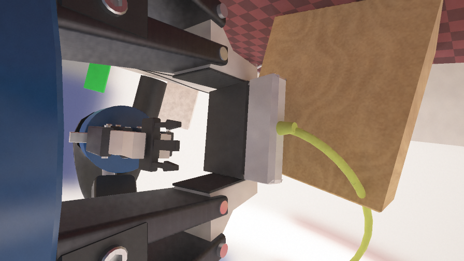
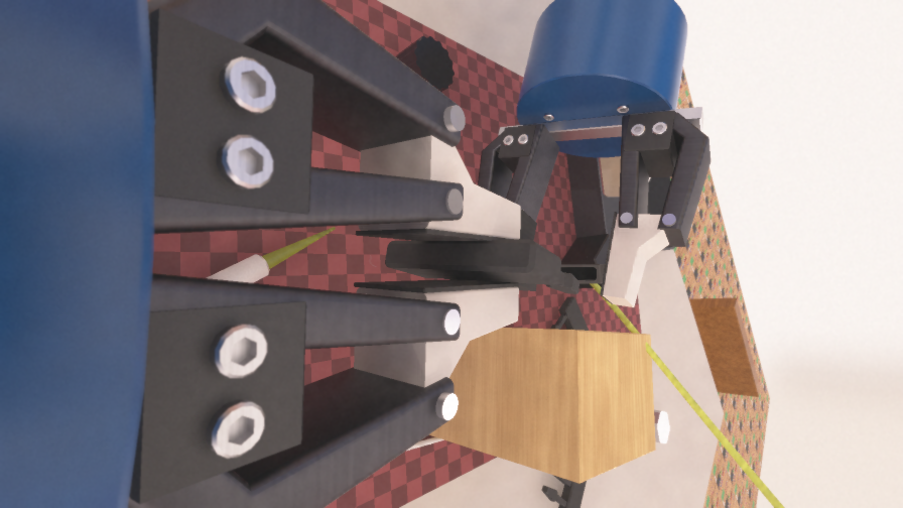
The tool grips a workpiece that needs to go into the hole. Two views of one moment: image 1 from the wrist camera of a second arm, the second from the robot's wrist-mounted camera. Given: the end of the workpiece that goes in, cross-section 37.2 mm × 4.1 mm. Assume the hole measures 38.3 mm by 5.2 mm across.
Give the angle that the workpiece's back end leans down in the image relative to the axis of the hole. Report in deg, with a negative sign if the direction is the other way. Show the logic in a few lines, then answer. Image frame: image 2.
Leading end at (526, 284)
30 mm back along its center line: (479, 266)
If it were straight, that would be at (478, 288)
The difference has a component of 21.9 px up in the image
At about 3.9 px/mm, that's 21.9 / 3.9 = 5.6 mm
Its back end leans asin(5.6 / 30) = 11° that way, so its leading end points down in the image
Answer: -11
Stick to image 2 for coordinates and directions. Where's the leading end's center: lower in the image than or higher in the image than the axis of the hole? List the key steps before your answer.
Leading end at (526, 284), hole at (549, 273)
Gap along the axis ≈ 43.5 mm
Pushed straight in, it lands at (569, 281)
Its miss has a component of 8.6 px down in the image
Scale that way ≈ 2.45 px/mm
Offset = 8.6 / 2.45 = 3.5 mm
Answer: lower
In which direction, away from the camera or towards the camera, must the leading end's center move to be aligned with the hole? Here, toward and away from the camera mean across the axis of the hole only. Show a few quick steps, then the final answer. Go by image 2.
Image 2: leading end at (526, 284), hole at (549, 273)
Image 1: leading end at (177, 145), hole at (212, 131)
Let g be the gap along the axis, d the offset away from image 2's camera, and s the offset downward in image 2
s ≈ 3.5 mm
In image 2 it looks 7.2 mm out along the axis: 0.35 g + 0.94 d - 0.03 s = 7.2
In image 1 it looks 23.8 mm out along the axis: 0.58 g - 0.16 d - 0.8 s = 23.8
Solving: g = 43.5 mm, d = -8.4 mm
Answer: away
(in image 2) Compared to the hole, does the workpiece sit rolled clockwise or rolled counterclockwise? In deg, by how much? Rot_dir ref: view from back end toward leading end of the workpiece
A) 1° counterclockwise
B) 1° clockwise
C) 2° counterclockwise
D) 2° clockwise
D
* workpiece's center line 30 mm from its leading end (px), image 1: (153, 144)
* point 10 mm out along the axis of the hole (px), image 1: (201, 131)
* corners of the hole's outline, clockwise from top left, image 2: (507, 267), (596, 267), (596, 280), (507, 279)
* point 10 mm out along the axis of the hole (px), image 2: (540, 273)
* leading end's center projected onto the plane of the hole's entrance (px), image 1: (215, 148)
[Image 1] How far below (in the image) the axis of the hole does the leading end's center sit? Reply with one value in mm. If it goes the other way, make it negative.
+8.8
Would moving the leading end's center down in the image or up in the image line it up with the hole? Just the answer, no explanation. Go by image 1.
up
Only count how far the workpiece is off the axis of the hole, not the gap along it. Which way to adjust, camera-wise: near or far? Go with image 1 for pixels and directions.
Near.
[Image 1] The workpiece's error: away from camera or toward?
Away from the camera.
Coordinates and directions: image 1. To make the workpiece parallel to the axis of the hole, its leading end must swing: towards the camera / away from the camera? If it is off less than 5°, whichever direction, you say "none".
towards
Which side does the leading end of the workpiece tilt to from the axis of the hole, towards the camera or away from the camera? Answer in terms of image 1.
away
